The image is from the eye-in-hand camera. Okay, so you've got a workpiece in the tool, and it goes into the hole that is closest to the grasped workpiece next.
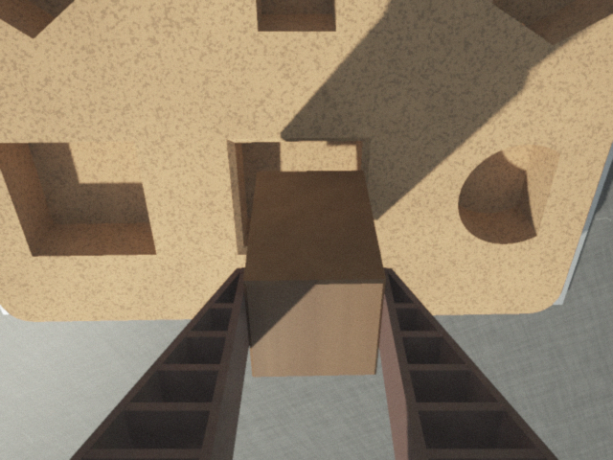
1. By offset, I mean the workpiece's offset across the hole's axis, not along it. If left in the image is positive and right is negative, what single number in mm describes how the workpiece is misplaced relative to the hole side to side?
-3.2 mm
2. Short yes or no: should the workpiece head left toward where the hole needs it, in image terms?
Yes
